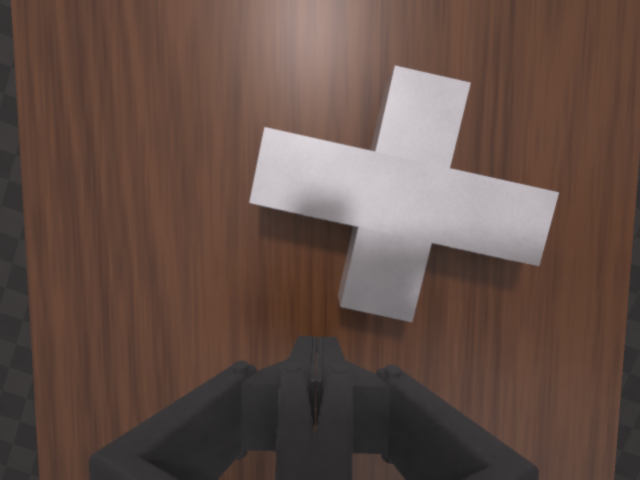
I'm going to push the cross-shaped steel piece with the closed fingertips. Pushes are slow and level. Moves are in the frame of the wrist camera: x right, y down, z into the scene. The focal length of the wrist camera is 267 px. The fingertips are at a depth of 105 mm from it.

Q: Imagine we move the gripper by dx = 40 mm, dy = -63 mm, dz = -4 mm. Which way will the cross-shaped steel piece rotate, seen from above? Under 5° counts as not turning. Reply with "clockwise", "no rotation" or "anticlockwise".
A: anticlockwise
